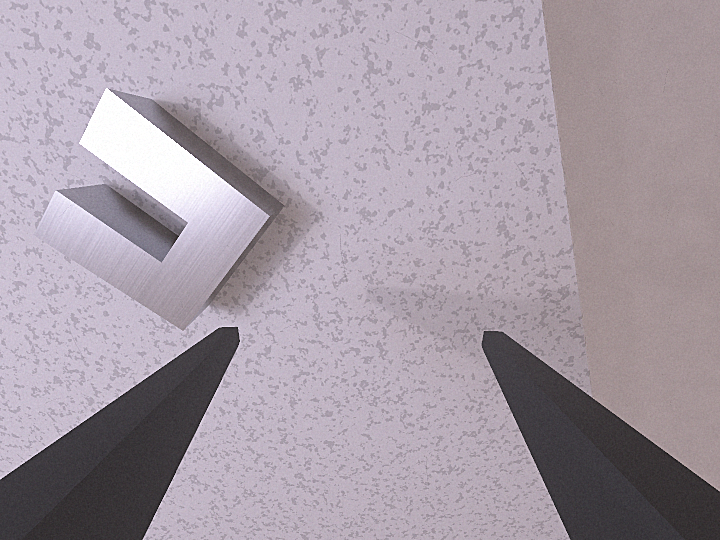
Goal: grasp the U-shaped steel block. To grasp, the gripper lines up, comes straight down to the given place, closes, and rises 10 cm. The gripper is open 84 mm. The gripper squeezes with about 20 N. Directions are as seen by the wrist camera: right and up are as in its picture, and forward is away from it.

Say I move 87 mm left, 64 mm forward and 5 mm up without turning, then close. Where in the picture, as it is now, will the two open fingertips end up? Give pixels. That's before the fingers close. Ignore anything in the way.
(122, 301) and (276, 304)

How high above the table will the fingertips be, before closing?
8 mm

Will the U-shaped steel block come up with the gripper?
No.
